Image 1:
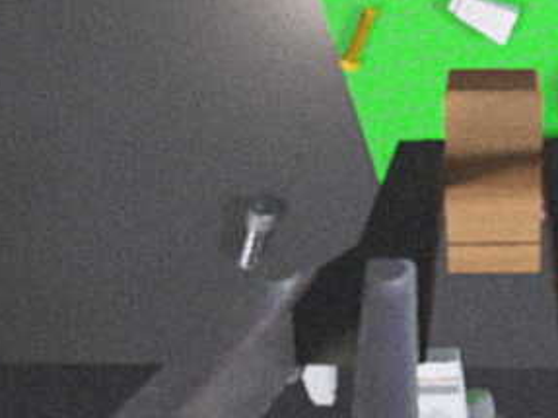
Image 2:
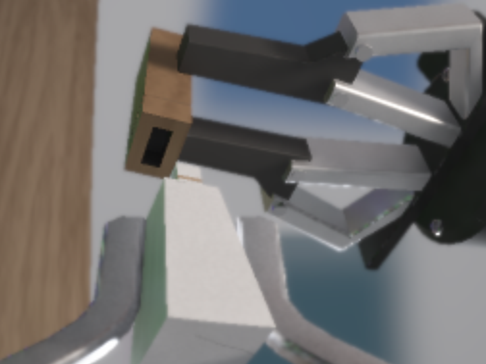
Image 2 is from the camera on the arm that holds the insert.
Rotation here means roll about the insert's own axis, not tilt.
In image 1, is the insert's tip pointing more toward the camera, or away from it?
Toward
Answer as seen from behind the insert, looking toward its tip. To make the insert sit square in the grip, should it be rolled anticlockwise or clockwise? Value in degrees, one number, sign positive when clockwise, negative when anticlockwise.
-20
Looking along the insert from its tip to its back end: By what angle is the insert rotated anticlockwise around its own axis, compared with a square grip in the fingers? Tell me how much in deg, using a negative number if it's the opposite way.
20
